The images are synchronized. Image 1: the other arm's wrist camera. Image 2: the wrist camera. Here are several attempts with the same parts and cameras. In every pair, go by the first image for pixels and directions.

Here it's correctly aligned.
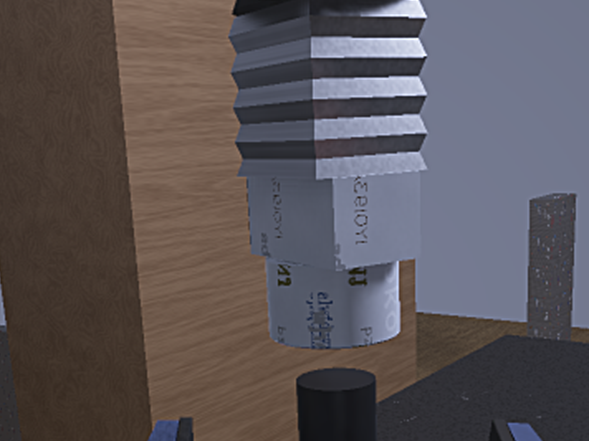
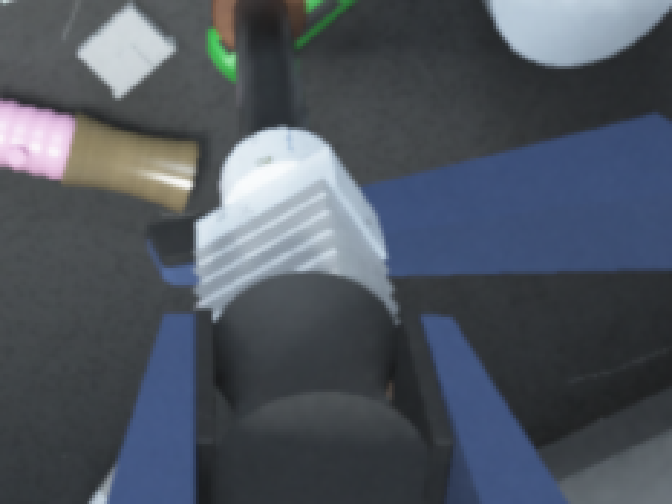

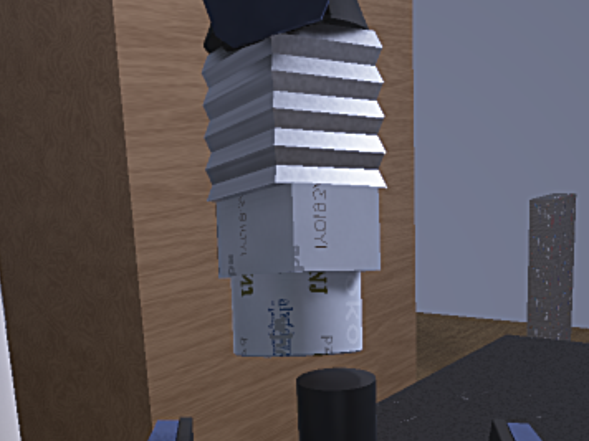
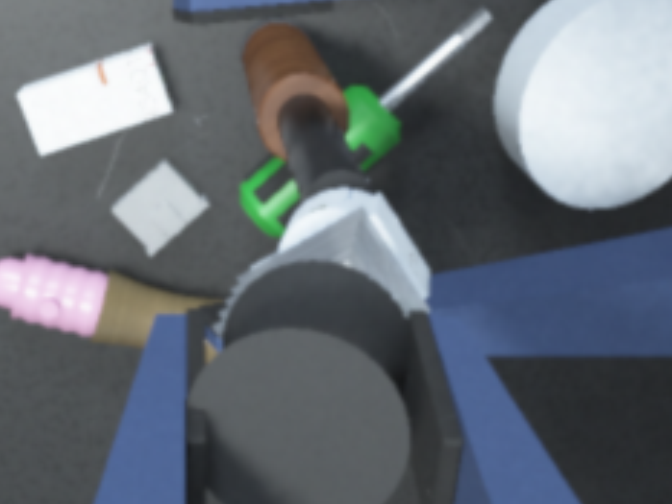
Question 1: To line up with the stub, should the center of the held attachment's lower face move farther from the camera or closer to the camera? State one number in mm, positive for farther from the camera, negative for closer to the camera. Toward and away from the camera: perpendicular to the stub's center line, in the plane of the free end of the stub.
0.3

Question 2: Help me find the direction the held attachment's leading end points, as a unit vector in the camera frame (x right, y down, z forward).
[0.04, 1.00, 0.06]

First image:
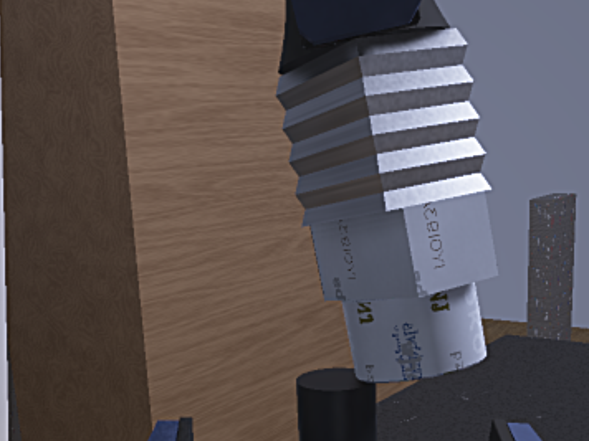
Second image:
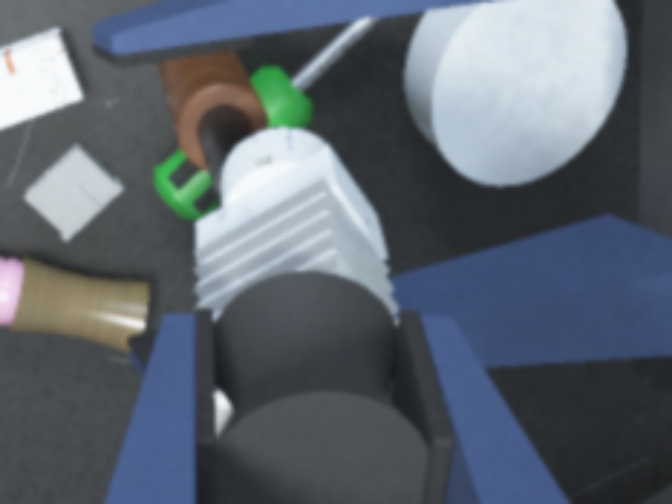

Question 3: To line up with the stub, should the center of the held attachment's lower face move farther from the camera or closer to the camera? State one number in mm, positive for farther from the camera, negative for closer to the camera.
0.5

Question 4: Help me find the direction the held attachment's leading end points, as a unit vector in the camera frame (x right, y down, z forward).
[0.20, 0.97, 0.15]

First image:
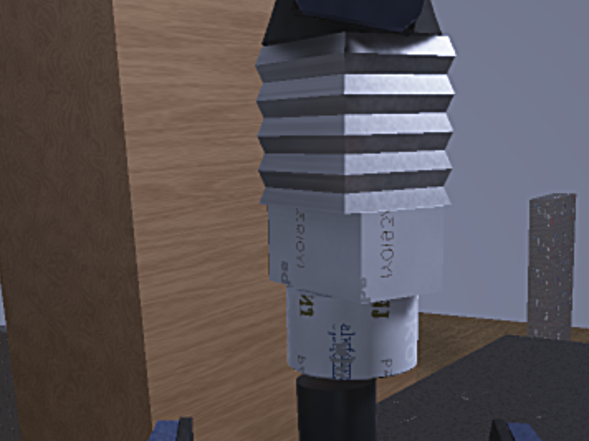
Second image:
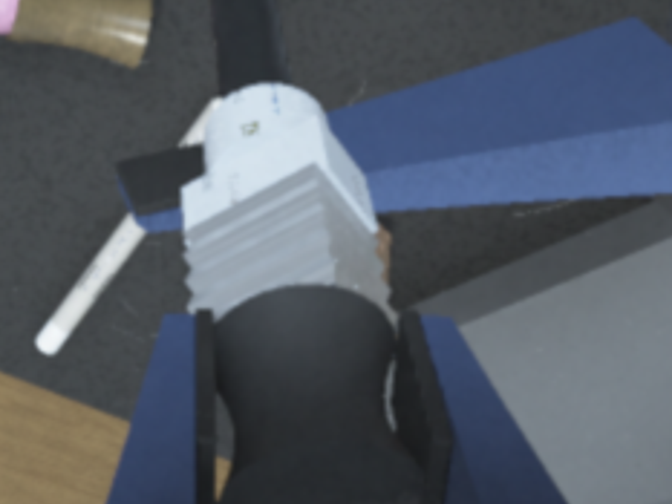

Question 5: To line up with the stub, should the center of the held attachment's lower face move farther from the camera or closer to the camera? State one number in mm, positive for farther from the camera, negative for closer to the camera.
0.1

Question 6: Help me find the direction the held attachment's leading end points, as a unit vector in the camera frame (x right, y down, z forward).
[0.03, 0.97, 0.25]

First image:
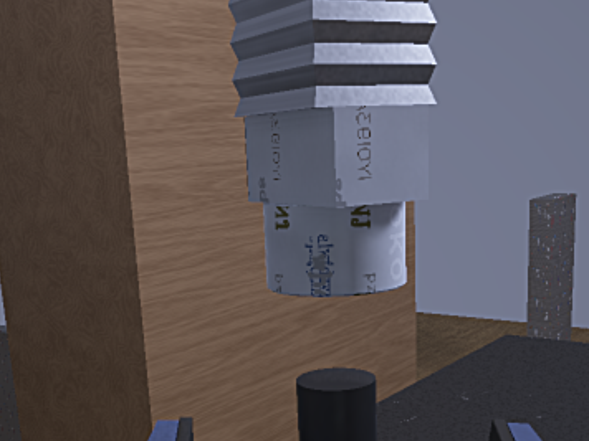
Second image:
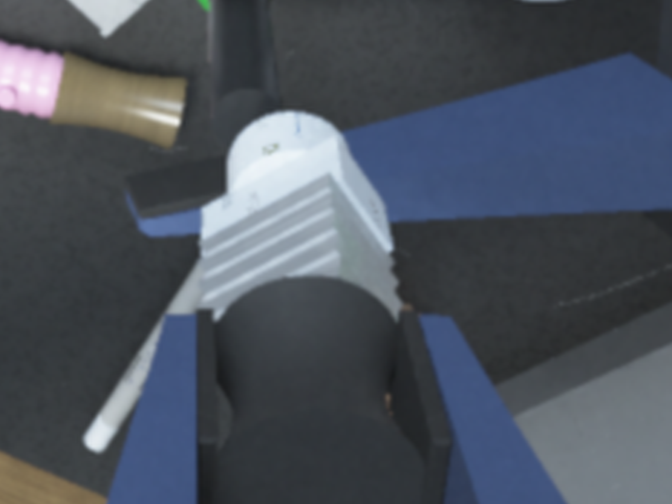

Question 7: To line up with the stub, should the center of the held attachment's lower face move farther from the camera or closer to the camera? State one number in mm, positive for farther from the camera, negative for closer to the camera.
5.8

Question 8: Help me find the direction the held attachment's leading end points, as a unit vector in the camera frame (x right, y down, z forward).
[0.05, 0.97, 0.23]
